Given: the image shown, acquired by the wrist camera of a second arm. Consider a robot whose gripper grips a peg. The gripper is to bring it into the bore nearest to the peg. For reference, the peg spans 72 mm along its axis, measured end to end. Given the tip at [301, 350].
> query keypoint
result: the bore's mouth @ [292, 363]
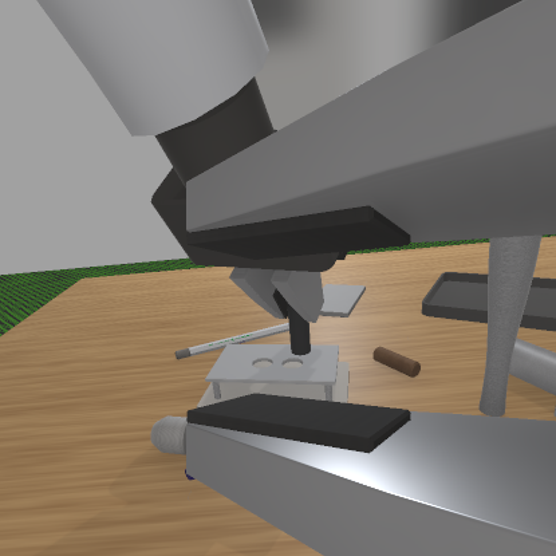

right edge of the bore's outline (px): [302, 362]
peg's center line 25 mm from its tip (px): [298, 319]
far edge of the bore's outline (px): [292, 358]
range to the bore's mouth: 32.3 cm
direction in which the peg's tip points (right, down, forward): [0.10, 0.92, 0.39]
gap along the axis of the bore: 12 mm
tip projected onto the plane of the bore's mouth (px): [302, 364]
